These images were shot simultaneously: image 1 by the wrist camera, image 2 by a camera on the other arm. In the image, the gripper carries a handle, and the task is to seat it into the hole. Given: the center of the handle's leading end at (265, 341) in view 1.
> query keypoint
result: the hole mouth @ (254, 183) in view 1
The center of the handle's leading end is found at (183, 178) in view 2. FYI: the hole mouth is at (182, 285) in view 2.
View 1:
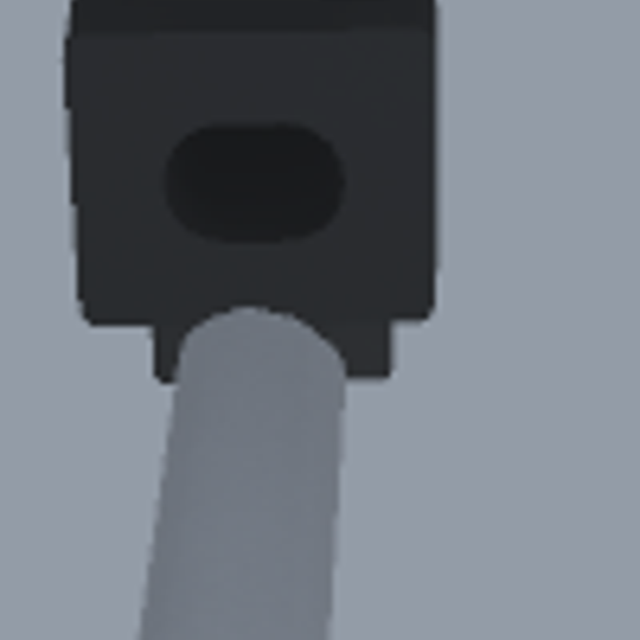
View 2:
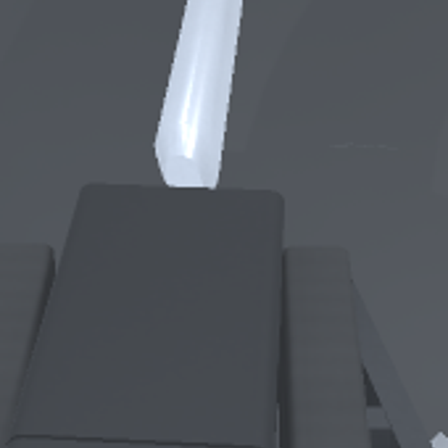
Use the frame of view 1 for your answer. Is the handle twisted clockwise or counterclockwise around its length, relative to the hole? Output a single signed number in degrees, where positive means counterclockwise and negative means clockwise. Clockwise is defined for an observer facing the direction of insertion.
-14

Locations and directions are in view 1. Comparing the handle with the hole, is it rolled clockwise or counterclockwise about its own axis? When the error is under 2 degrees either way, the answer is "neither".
Clockwise

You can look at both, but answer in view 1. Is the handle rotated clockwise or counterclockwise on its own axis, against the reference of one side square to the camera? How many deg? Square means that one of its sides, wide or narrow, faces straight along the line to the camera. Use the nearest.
Clockwise, 7 degrees

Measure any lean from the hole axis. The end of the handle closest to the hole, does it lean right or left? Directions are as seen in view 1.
It leans right.

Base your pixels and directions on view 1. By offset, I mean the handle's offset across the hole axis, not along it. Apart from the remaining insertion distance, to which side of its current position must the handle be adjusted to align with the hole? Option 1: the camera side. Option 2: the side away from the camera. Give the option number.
1

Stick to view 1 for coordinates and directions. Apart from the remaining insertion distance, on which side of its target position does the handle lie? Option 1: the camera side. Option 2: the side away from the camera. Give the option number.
2

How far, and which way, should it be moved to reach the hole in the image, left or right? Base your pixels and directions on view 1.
1 mm left

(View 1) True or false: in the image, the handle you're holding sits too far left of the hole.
False
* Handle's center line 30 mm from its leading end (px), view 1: (238, 598)
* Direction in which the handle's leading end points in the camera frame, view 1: [0.05, -0.65, 0.76]
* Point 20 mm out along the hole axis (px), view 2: (198, 182)
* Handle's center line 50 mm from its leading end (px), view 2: (214, 7)
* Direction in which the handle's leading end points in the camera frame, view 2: [-0.07, 0.53, -0.85]
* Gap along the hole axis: 19 mm
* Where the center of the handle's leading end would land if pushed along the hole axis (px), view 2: (167, 275)
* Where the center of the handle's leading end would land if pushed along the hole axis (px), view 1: (271, 206)

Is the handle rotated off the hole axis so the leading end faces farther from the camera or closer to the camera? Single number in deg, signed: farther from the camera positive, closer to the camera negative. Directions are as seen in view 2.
-2

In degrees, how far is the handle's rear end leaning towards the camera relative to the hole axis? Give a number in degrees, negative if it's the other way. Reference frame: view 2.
-2
